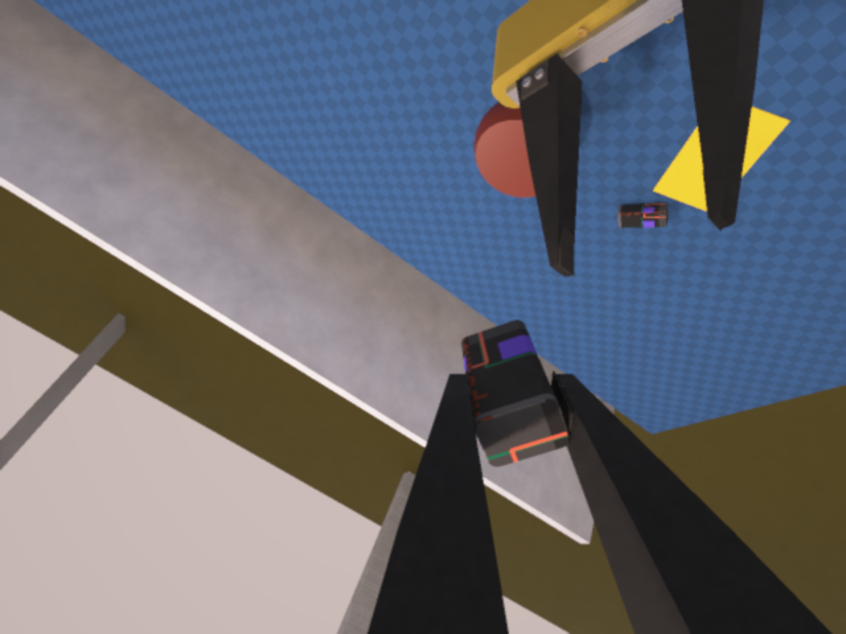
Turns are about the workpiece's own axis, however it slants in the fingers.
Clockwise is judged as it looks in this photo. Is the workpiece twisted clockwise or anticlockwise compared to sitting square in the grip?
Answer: Anticlockwise
